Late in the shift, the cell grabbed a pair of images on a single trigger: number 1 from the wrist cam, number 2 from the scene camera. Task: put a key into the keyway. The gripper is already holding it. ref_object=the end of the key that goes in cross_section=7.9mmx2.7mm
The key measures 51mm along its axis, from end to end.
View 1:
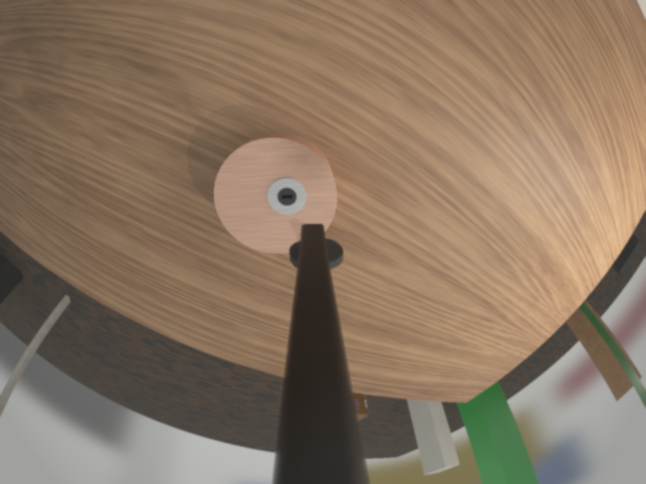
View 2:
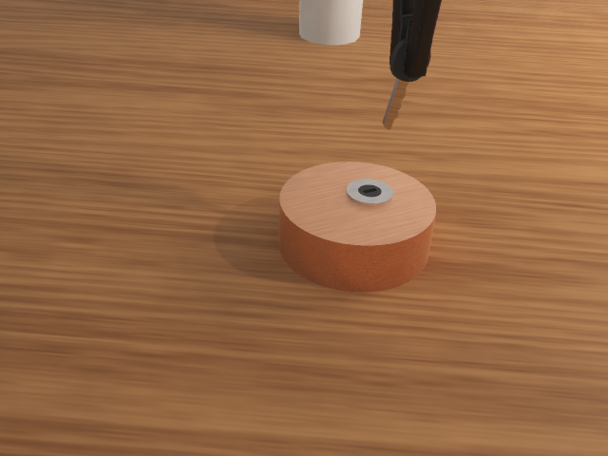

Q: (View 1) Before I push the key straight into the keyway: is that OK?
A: No. Swing the key's rear end 15 degrees left and 7 degrees to the far side, pivoting on its tip. Shift the key 7.2 mm left and 1.9 mm to the far side. Then slide it straight in.
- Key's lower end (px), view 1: (294, 220)
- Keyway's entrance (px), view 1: (287, 196)
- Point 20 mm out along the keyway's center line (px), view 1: (284, 208)
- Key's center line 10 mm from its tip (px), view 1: (299, 227)
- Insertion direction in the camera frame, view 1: [-0.03, -0.53, 0.85]
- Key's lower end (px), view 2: (387, 128)
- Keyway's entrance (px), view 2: (369, 190)
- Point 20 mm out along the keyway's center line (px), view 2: (373, 160)
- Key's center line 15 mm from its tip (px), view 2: (395, 103)
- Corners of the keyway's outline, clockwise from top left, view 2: (362, 190), (374, 188), (377, 190), (365, 193)
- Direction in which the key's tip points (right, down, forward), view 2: [-0.27, 0.88, 0.39]
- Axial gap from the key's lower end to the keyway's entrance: 38.9 mm
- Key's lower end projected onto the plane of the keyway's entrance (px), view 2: (380, 188)
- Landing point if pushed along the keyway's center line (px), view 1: (297, 195)

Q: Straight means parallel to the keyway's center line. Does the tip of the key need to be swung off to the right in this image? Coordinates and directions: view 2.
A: Yes.

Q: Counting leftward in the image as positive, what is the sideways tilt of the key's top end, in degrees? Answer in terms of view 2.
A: -12°
